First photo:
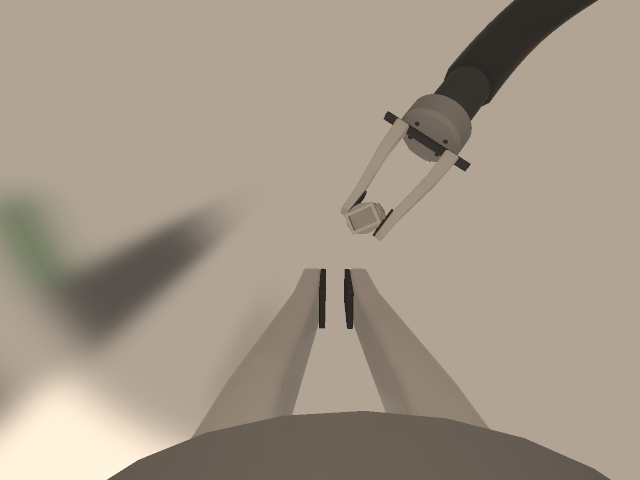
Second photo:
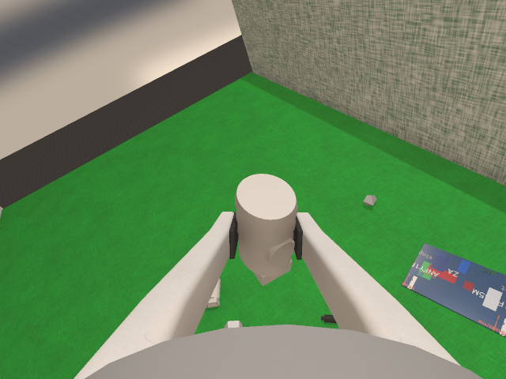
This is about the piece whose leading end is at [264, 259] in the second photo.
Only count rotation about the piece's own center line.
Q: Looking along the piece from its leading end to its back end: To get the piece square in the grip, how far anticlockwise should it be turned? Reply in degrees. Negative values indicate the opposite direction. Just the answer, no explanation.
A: +32

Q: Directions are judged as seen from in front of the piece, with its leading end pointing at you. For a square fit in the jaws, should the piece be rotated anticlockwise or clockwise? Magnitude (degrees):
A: Anticlockwise, 32°

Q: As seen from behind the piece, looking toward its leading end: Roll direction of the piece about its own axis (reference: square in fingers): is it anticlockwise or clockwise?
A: Anticlockwise

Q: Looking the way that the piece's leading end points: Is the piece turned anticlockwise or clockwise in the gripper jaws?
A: Anticlockwise

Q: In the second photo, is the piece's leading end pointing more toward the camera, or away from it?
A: Away
